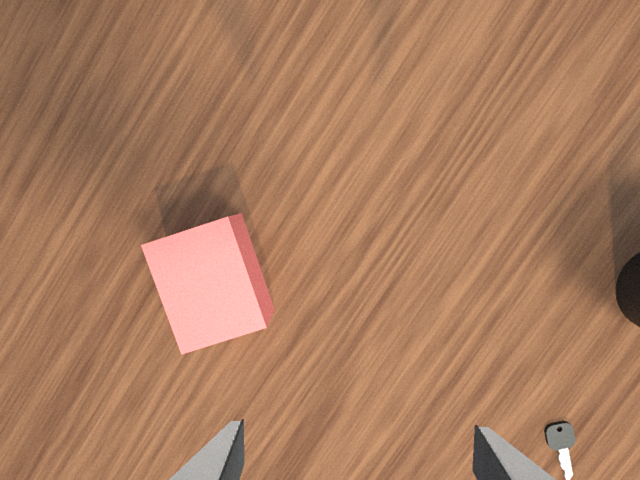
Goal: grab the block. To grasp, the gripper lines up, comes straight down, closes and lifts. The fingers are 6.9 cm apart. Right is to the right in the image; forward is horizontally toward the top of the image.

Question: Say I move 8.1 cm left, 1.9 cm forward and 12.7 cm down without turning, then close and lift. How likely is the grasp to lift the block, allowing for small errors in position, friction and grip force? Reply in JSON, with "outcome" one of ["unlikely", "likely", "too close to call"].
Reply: {"outcome": "unlikely"}
